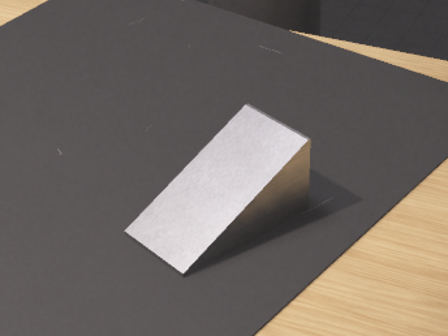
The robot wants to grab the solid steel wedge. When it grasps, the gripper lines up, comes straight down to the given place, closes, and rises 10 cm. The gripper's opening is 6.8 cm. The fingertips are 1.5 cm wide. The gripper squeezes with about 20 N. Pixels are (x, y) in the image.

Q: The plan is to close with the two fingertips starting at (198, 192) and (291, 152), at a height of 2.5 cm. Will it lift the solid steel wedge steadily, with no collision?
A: No.
